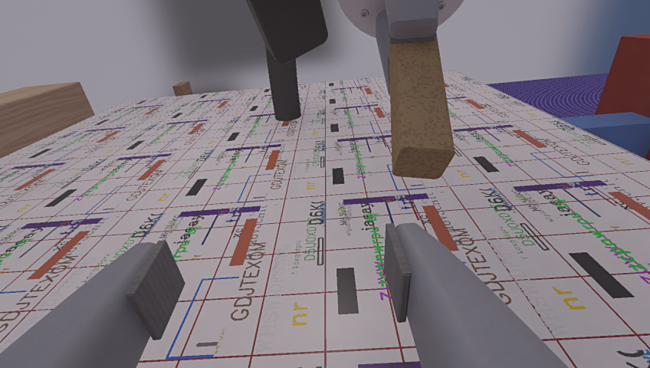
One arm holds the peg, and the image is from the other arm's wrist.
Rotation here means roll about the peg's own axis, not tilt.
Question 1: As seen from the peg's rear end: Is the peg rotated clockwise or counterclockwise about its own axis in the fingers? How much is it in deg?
Counterclockwise, 9°
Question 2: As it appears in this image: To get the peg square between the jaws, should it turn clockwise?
No
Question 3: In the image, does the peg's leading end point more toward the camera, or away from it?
Toward
